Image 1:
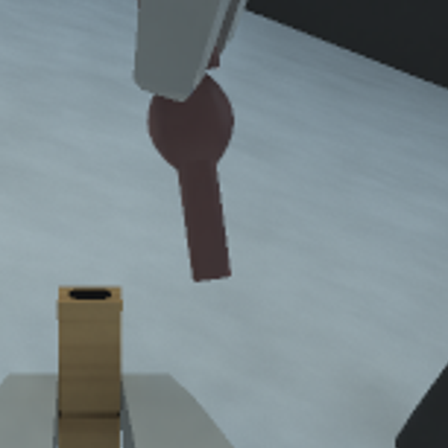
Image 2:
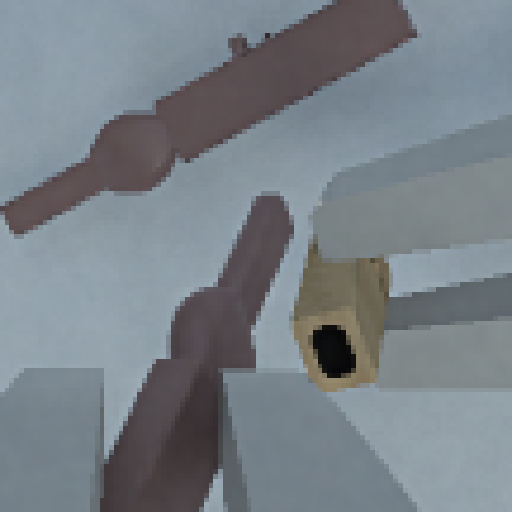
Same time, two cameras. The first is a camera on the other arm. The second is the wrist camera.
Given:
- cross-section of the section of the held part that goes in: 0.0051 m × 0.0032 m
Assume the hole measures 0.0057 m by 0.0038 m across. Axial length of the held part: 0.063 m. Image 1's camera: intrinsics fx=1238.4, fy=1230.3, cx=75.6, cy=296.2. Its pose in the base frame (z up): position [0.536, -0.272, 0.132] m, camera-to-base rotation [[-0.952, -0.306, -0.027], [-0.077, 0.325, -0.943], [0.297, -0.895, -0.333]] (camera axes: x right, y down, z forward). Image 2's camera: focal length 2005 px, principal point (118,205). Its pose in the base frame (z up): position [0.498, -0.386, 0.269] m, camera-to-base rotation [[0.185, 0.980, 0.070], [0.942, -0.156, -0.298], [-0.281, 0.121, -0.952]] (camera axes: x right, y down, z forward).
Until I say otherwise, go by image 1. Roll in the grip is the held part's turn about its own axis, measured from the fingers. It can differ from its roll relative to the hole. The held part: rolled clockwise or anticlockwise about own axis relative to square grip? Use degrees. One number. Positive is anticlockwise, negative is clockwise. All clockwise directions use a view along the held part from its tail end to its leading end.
20
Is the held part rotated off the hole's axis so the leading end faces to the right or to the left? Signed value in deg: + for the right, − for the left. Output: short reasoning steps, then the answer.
Leading end at (212,278)
20 mm back along its center line: (191,128)
If it were straight, that would be at (218,130)
The difference has a component of 25.6 px to the left
At about 7.84 px/mm, that's 25.6 / 7.84 = 3.3 mm
Its tail end leans asin(3.3 / 20) = 9° that way, so its leading end points to the right
Final answer: 9
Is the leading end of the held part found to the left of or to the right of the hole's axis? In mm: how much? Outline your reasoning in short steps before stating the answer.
Leading end at (212,278), hole at (89,294)
Gap along the axis ≈ 2.1 mm
Pushed straight in, it lands at (211,292)
Its miss has a component of 121.5 px to the right
Scale that way ≈ 7.56 px/mm
Offset = 121.5 / 7.56 = 16.1 mm
Final answer: Right, 16.1 mm
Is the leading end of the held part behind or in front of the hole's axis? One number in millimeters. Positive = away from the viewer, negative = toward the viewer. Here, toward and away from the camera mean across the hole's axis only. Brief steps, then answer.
Image 1: leading end at (212,278), hole at (89,294)
Image 2: leading end at (275,214), hole at (333,351)
Let g be the gap along the axis, d the offset away from image 1's camera, and s the offset to the right in image 1
s ≈ 16.1 mm
In image 1 it looks 2.2 mm out along the axis: 0.94 g + 0.35 d - 0.02 s = 2.2
In image 2 it looks -7.8 mm across the axis (right is positive): -0.92 d - 0.4 s = -7.8
Solving: g = 2.1 mm, d = 1.5 mm
Final answer: 1.5
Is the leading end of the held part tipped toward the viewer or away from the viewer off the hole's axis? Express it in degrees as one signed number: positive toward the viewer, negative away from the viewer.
11
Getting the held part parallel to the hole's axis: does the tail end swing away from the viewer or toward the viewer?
Toward
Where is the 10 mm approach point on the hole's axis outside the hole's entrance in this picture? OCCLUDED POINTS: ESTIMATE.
(90,222)
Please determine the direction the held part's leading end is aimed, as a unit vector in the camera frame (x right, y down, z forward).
[0.15, 0.98, 0.15]
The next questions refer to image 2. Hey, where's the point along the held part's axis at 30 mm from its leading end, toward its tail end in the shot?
(182,423)
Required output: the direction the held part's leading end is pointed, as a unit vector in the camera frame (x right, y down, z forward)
[0.32, -0.57, 0.76]
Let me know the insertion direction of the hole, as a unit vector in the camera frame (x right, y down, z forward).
[0.19, -0.40, 0.90]
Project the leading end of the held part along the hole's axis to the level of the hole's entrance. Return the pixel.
(277,205)
